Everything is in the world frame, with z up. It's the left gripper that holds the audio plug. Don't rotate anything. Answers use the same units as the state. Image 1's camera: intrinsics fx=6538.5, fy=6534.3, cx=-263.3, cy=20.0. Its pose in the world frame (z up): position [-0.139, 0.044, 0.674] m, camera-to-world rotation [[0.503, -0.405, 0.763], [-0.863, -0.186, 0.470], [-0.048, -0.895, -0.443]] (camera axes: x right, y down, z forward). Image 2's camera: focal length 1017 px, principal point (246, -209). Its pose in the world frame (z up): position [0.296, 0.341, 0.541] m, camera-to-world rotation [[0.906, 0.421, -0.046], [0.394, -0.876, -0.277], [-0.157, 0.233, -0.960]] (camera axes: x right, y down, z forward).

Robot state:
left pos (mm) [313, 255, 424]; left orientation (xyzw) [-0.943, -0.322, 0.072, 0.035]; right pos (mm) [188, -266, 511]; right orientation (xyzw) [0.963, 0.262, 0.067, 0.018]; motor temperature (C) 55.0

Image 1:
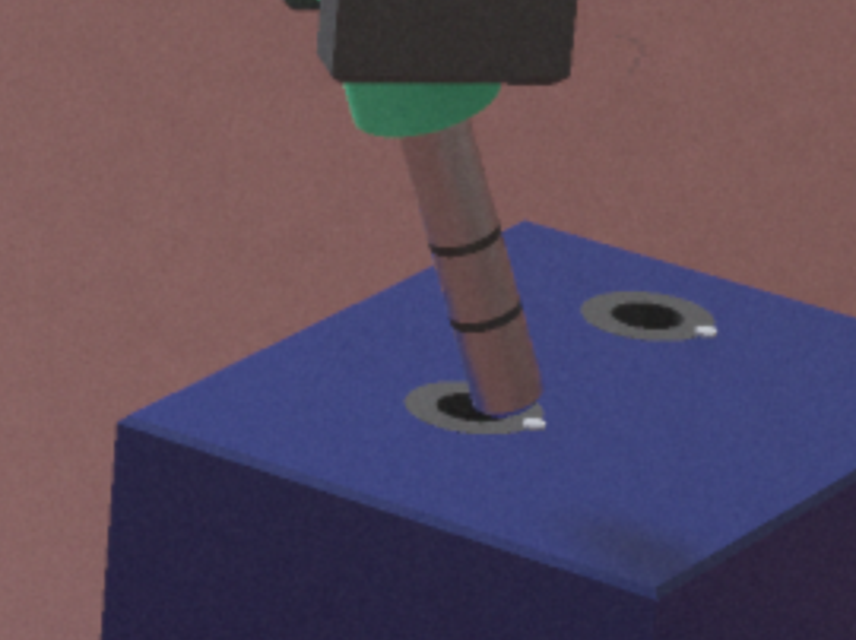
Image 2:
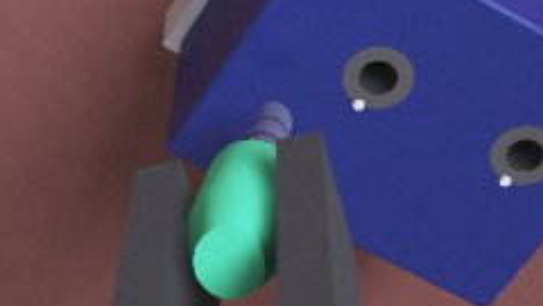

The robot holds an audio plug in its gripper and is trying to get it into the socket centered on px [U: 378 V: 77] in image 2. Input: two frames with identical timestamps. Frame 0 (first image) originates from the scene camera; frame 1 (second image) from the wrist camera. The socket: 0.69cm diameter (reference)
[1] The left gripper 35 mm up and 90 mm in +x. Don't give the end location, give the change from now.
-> [90, 0, 35]
